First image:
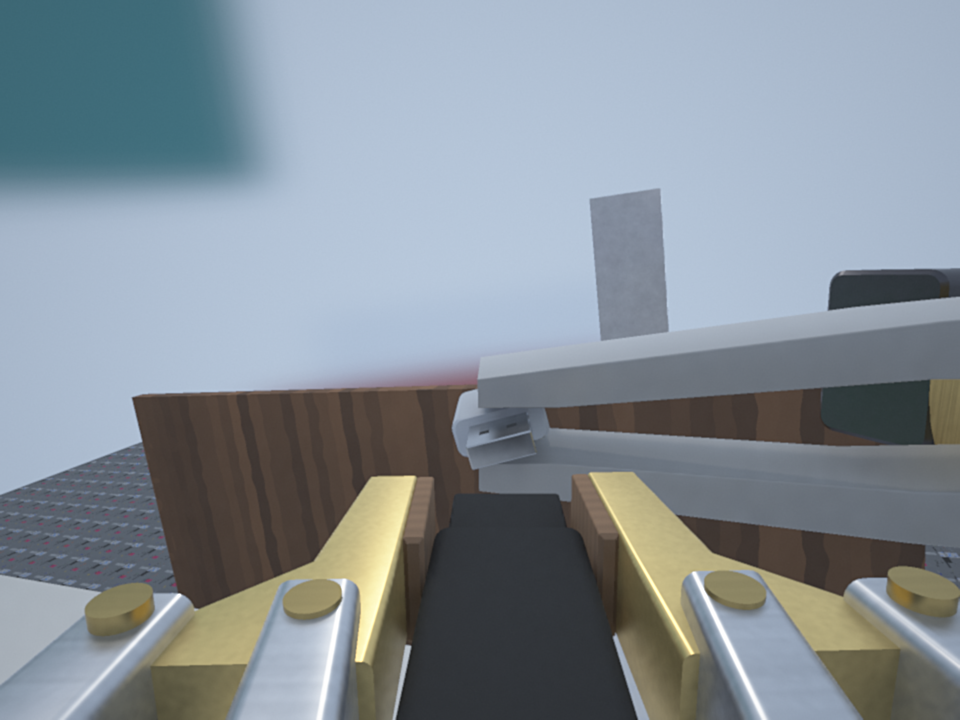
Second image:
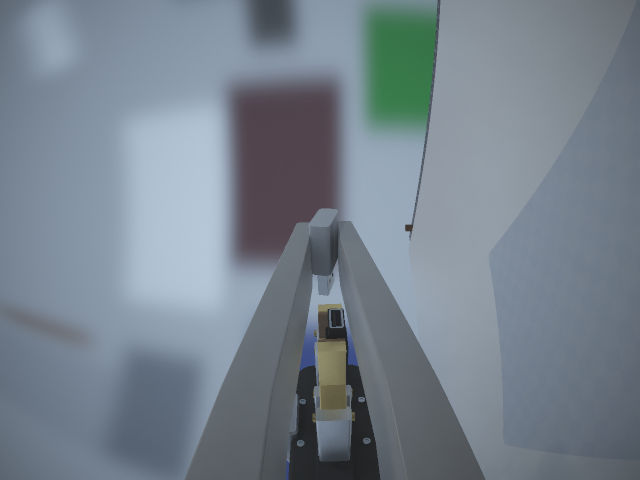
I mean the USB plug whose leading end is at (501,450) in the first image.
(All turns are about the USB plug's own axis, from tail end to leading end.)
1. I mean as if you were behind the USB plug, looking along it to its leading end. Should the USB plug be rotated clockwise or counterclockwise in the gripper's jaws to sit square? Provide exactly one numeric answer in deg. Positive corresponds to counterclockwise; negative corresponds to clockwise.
+15

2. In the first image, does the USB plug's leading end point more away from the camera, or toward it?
Toward

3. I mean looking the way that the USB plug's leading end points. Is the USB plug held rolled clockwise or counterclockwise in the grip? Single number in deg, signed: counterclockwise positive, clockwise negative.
-15
